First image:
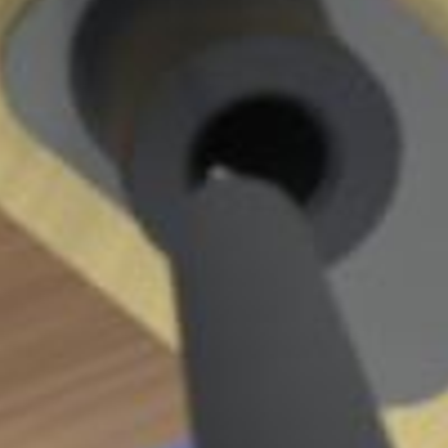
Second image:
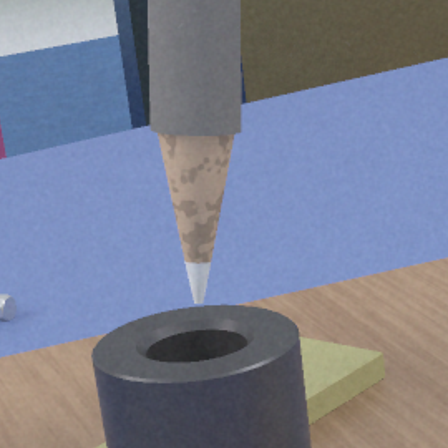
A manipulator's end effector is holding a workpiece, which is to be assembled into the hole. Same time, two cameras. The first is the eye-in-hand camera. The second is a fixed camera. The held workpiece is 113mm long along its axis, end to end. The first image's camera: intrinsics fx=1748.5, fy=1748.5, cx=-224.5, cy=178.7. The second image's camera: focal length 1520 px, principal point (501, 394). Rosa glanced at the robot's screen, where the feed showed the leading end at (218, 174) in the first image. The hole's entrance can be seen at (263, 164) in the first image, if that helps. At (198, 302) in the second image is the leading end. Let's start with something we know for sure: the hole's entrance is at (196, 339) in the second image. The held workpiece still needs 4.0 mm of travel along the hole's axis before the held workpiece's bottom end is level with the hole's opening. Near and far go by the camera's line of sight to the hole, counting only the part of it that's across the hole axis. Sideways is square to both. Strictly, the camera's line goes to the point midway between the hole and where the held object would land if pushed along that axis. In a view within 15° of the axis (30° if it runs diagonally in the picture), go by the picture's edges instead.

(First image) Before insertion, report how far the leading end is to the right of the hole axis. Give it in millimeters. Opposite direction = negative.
-4.9

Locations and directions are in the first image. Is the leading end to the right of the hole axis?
no

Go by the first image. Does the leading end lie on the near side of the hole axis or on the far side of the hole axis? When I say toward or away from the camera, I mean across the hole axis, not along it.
near side

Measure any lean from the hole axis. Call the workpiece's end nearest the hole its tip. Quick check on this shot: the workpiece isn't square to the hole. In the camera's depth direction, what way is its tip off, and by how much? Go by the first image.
Away from the camera, 9°

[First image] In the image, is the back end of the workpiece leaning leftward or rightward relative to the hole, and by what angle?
Leftward, 3°

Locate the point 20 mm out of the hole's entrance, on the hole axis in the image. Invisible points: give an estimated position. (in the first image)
(303, 229)

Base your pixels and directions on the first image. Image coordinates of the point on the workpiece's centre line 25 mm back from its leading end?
(235, 237)

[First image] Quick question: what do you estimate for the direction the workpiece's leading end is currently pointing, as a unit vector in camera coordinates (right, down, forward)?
[0.17, -0.26, 0.95]

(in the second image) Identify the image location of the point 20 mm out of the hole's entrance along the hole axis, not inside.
(179, 216)

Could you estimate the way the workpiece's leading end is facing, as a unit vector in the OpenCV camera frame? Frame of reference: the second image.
[-0.04, 0.96, 0.27]

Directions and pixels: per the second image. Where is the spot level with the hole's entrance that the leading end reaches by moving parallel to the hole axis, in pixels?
(201, 326)

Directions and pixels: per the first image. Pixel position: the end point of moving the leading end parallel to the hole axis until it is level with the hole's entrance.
(212, 162)

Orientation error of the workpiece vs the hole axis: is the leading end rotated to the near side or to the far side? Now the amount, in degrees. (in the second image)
6 degrees to the near side

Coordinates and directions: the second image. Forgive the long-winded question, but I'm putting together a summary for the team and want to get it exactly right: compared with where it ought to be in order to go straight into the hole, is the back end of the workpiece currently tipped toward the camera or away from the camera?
Away

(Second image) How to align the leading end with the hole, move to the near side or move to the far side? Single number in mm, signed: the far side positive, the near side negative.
-5.8

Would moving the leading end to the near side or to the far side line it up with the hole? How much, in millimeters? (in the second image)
5.8 mm to the near side
